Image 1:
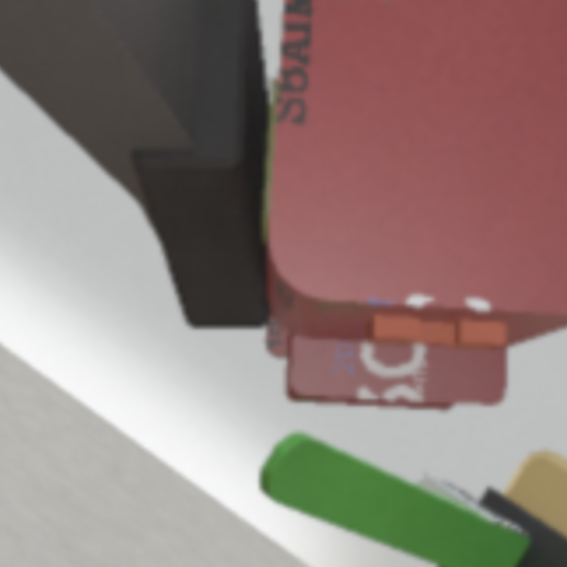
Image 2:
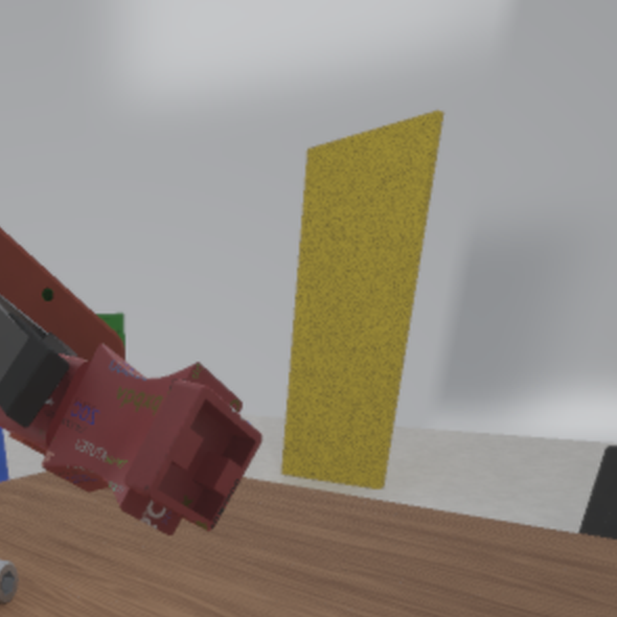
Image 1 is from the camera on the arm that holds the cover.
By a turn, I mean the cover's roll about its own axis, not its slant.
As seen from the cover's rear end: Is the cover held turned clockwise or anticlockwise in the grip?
clockwise
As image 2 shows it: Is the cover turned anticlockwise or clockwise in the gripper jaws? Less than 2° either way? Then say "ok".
anticlockwise
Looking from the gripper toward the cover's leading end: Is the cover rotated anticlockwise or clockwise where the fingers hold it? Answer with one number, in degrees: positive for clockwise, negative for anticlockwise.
+3
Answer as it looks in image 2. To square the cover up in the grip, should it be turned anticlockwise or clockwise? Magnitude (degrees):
clockwise, 3°
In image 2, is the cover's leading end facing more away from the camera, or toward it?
toward
